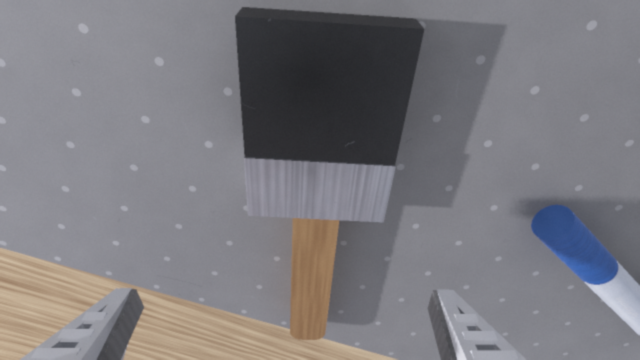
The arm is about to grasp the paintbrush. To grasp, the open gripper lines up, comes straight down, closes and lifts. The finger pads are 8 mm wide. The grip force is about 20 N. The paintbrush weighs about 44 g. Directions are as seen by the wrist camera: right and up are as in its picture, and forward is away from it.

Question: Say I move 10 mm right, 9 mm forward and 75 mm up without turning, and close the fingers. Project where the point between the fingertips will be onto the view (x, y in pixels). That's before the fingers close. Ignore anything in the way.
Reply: (321, 33)

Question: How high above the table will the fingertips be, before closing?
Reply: 6 mm

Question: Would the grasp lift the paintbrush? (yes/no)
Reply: yes

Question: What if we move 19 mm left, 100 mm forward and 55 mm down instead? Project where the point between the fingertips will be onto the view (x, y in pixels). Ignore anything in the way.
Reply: (266, 343)
